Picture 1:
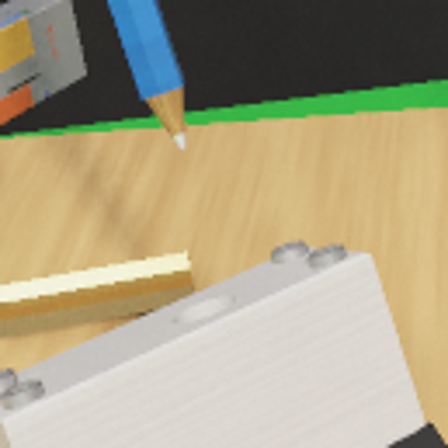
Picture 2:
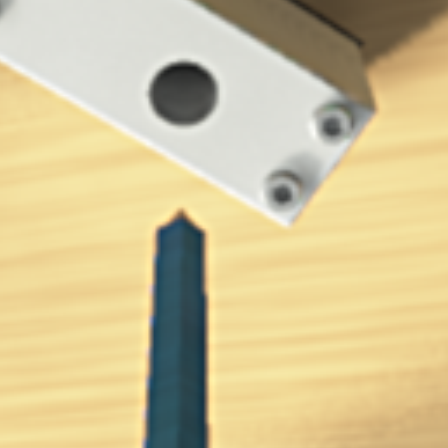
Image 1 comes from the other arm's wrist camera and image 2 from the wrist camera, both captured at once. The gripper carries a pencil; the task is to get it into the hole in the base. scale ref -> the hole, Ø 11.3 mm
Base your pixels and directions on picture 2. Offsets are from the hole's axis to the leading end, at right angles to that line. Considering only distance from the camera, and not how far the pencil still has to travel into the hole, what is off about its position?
It is too far from the camera
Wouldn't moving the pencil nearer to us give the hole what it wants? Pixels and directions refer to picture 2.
Yes
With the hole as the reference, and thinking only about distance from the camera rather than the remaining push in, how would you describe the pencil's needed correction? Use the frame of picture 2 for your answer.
Closer to the camera
